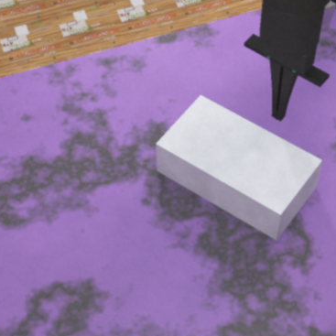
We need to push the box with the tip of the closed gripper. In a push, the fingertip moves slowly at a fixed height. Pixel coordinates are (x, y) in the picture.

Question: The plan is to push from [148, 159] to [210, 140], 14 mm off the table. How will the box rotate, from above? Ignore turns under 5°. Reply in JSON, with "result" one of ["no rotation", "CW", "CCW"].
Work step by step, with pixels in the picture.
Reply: In the picture, it goes mostly right.
The center of mass is at [237, 165]. Projected to the push's height, it's at [237, 172].
The push's line passes above the center of mass.
Pushing right, above the center of mass, turns it clockwise.
Answer: {"result": "CW"}
